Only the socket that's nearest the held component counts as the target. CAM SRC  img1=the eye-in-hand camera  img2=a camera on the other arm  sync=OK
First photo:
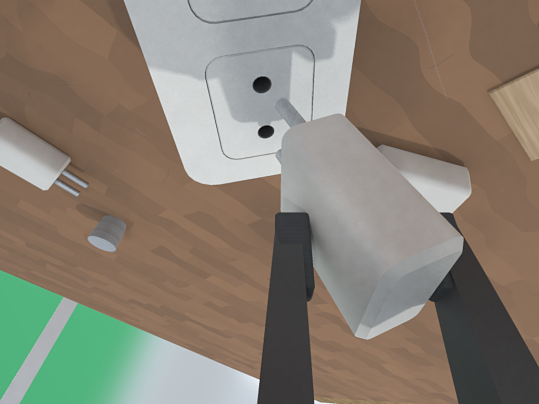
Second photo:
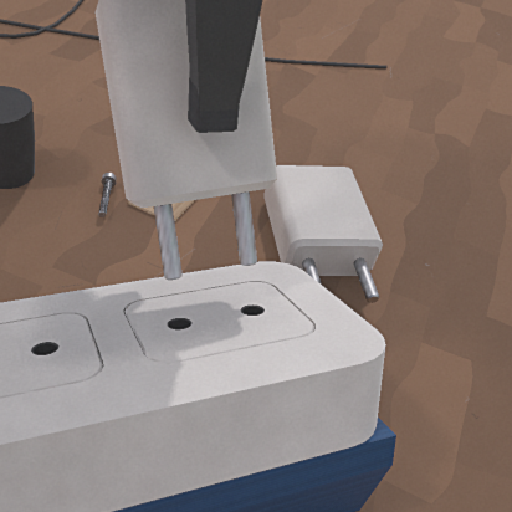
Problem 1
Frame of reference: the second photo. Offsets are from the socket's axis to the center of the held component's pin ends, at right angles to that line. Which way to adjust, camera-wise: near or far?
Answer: Near.

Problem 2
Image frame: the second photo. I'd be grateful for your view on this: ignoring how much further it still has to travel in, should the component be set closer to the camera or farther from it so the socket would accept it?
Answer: closer

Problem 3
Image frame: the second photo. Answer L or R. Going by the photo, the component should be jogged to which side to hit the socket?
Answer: R

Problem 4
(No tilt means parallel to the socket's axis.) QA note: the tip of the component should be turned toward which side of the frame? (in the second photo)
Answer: Left

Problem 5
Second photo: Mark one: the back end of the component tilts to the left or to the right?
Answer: left

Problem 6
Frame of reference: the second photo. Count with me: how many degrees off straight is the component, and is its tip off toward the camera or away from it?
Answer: 12 degrees, toward the camera.

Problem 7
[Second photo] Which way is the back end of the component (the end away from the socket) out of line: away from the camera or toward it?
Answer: Away from the camera

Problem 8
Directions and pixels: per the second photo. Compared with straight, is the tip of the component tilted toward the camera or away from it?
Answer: The tip is tilted 12° toward the camera.
